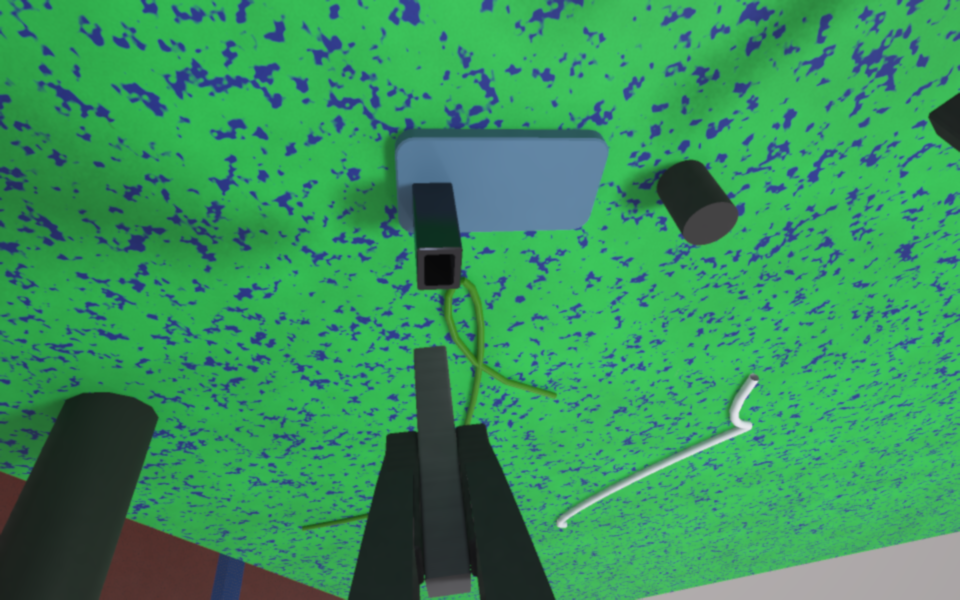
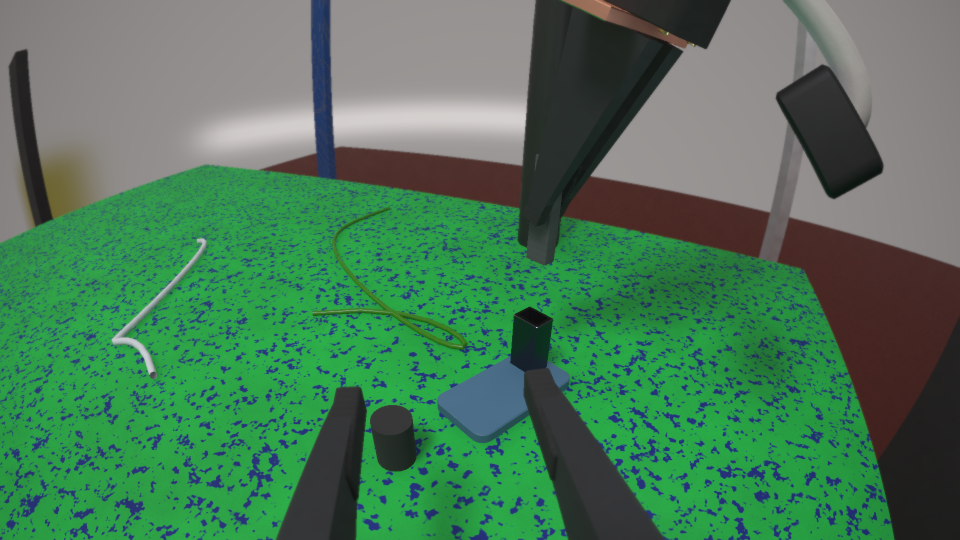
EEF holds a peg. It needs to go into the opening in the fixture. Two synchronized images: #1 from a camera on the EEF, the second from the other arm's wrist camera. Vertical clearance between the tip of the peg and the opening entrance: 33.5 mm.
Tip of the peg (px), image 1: (431, 361)
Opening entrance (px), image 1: (439, 270)
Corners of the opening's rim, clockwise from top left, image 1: (423, 254), (455, 253), (453, 285), (424, 286)
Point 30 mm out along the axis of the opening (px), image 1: (447, 344)
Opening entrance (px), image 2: (533, 316)
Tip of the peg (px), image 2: (539, 259)
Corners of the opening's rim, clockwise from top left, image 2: (518, 314), (530, 308), (548, 318), (536, 324)
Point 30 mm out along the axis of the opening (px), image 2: (537, 269)
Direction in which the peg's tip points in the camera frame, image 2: [-0.05, 0.89, 0.46]
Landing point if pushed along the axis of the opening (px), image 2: (534, 311)
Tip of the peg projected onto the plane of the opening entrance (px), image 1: (424, 277)
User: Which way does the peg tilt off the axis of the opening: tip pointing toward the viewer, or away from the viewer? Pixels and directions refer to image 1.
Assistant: Away
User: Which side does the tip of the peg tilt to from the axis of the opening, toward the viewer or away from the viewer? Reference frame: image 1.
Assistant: Away
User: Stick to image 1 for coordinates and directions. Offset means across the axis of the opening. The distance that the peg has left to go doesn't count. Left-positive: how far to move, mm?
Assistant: -5 mm
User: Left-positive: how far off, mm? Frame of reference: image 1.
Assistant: 5 mm
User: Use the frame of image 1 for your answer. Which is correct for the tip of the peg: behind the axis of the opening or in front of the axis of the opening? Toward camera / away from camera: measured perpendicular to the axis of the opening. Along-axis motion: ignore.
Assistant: Behind
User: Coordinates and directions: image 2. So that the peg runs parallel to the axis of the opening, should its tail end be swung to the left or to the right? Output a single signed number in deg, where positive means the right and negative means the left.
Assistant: -2
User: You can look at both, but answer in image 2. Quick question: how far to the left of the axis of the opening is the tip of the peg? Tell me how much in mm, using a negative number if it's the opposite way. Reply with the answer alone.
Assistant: -1
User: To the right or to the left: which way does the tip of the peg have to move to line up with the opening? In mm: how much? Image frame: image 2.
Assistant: 1 mm left
